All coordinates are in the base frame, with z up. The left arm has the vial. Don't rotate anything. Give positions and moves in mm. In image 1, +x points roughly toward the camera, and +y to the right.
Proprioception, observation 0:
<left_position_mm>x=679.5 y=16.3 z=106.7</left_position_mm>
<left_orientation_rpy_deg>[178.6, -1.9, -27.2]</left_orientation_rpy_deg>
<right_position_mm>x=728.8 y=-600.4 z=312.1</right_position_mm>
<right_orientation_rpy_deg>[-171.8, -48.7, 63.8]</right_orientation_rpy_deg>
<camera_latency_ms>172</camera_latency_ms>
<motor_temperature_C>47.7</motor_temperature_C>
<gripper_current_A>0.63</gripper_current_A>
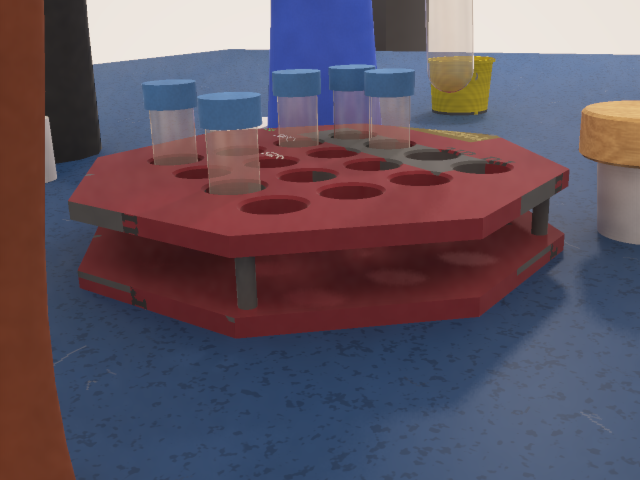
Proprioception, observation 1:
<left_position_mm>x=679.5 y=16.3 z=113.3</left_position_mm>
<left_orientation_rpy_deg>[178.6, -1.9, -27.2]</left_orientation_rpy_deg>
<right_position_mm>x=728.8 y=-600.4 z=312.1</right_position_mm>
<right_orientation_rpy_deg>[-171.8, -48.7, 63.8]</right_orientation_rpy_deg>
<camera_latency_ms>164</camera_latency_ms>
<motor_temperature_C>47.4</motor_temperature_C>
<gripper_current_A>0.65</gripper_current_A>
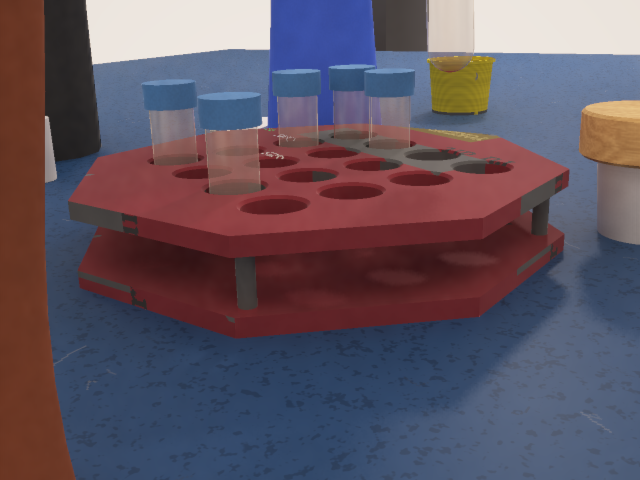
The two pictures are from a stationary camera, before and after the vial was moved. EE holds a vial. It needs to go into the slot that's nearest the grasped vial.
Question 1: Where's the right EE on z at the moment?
312.1

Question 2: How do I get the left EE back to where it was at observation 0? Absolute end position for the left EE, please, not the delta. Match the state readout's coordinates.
x=679.5 y=16.3 z=106.7

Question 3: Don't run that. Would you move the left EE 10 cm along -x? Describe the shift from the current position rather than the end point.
x=-100.0 y=0.0 z=0.0
